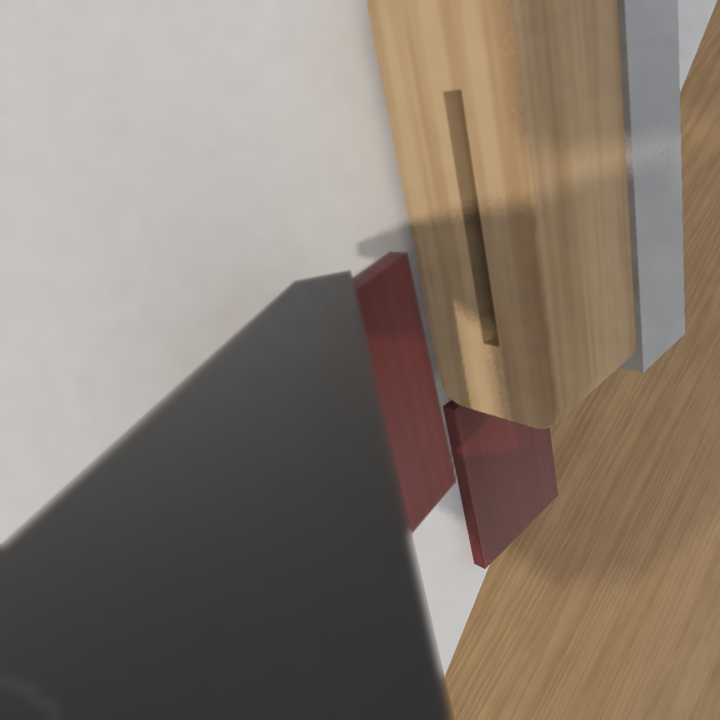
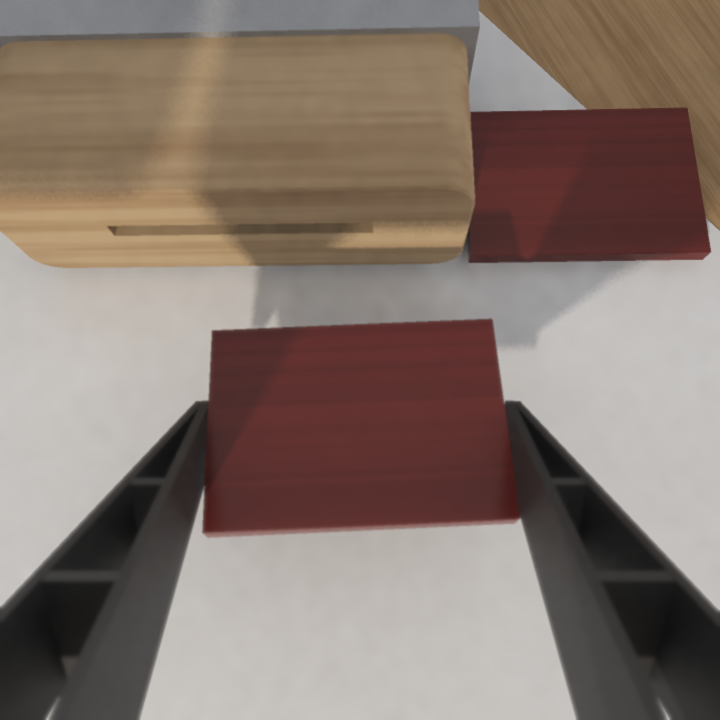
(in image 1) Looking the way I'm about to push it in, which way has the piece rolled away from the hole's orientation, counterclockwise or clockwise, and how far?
Clockwise, 2°.

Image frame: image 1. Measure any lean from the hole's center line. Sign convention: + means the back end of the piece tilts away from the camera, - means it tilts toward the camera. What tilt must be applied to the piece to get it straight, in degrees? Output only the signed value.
+5

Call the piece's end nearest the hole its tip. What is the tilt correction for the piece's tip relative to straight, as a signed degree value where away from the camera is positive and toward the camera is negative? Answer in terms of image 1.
-5°

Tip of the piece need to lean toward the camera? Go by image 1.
Yes

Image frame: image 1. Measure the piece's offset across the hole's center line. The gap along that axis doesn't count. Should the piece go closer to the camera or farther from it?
Closer

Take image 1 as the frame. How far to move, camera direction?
11.4 mm toward the camera.

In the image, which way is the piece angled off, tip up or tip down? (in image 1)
Tip up

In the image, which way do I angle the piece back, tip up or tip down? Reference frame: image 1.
Tip down

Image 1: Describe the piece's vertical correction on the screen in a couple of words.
Move it up

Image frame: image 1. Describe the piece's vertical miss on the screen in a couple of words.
Too far down
